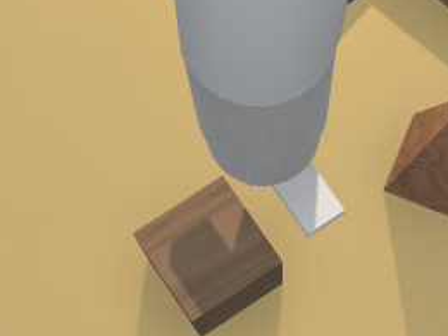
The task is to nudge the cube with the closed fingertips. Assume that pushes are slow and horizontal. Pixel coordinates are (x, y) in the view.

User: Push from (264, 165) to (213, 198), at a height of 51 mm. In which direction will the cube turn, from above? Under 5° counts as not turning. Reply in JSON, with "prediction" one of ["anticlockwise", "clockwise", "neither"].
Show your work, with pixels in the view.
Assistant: In the view, it goes mostly left.
The center of mass is at (211, 259). Projected to the push's height, it's at (208, 249).
The push's line passes above the center of mass.
Pushing left, above the center of mass, turns it counterclockwise.
Answer: {"prediction": "anticlockwise"}
